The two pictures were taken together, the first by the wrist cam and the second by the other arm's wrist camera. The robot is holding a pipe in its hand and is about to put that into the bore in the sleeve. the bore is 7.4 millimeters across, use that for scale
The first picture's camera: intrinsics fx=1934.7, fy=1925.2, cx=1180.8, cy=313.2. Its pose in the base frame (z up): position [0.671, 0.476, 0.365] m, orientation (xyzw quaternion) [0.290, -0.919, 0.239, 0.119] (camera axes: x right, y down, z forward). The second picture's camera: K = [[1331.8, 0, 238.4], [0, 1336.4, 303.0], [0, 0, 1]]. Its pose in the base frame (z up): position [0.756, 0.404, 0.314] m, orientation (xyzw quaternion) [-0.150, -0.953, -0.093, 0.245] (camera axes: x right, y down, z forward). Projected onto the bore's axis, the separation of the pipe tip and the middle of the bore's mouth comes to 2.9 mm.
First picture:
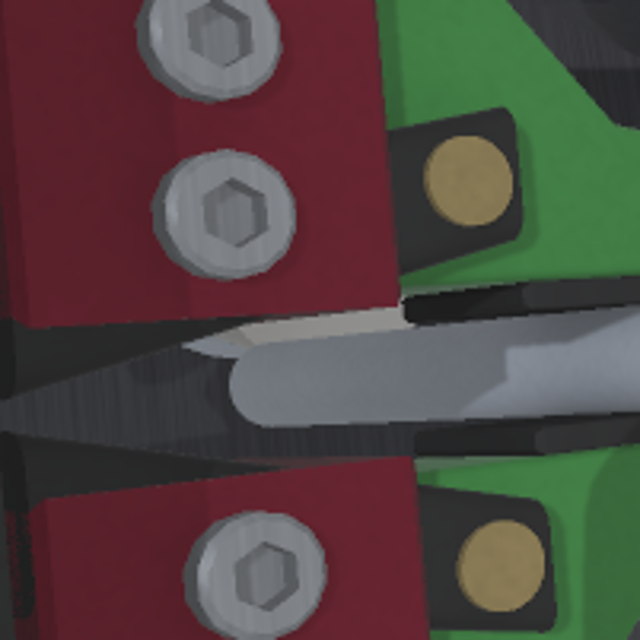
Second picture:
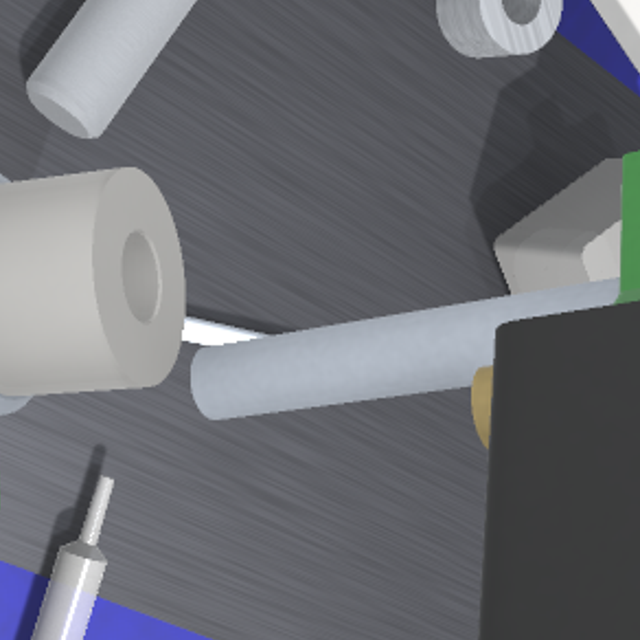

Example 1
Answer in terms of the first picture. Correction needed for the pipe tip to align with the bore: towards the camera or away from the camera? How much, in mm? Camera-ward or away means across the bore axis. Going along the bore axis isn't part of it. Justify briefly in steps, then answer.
The first picture: tip at (272, 384), bore at (334, 253)
The second picture: tip at (211, 383), bore at (142, 276)
Let g be the gap along the axis, d the offset away from the first picture's camera, and s the offset downward in the first picture
s ≈ 10.8 mm
In the first picture it looks -1.4 mm out along the axis: 0.47 g + 0.88 d - 0.06 s = -1.4
In the second picture it looks 4.9 mm out along the axis: 0.91 g + 0.3 d + 0.28 s = 4.9
Solving: g = 2.8 mm, d = -2.4 mm
Answer: away, 2.4 mm
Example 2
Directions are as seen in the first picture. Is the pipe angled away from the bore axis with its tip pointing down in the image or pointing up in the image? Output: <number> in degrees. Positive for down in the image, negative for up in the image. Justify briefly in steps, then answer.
Tip at (272, 384)
30 mm back along its center line: (486, 369)
If it were straight, that would be at (493, 465)
The difference has a component of 89.6 px up in the image
At about 15.66 px/mm, that's 89.6 / 15.66 = 5.7 mm
Its back end leans asin(5.7 / 30) = 11° that way, so its tip points down in the image
Answer: 11
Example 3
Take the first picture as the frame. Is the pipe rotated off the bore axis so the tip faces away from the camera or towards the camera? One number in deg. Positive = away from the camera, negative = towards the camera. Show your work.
If it were straight, the pipe would be seen about 28° from end-on
It's seen about 24° from end-on
Its back end leans 28 - 24 = 4° towards the camera, so its tip points away from the camera
Answer: 4
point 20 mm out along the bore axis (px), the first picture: (474, 290)
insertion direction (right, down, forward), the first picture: [-0.77, -0.15, 0.62]
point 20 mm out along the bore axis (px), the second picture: (379, 252)
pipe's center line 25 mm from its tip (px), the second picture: (485, 341)
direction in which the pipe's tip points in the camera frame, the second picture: [-0.84, 0.16, 0.52]
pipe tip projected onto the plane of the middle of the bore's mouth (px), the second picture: (179, 385)
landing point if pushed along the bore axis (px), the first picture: (254, 378)
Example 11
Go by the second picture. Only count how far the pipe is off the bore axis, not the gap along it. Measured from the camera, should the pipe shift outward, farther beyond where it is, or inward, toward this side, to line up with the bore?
Inward
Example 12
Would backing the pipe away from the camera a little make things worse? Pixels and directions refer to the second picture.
Yes
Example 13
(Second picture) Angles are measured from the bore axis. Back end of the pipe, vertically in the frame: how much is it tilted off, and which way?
4°, up
